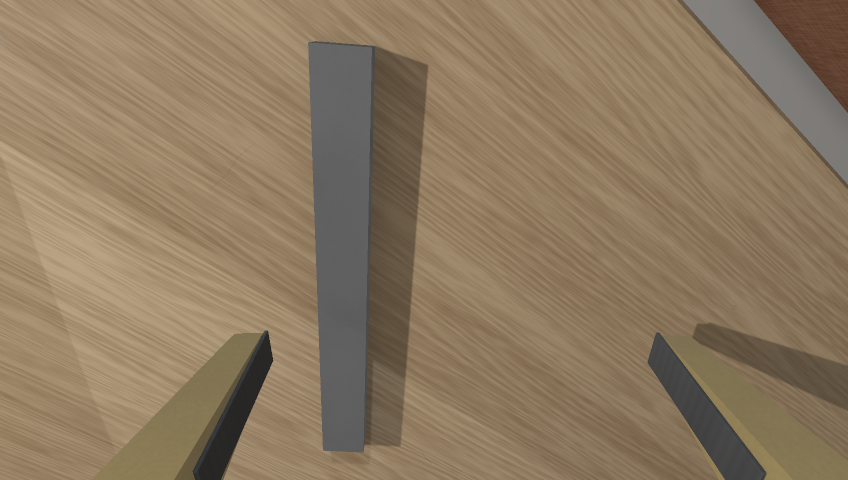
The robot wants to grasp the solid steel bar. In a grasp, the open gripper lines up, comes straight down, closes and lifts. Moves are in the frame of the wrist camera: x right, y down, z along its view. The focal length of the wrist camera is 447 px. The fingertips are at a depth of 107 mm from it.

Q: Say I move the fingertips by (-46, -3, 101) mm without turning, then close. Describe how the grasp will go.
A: It's held firmly, and lifts cleanly.

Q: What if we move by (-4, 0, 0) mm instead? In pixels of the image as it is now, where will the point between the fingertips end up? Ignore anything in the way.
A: (443, 346)

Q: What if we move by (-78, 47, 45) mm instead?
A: (221, 454)
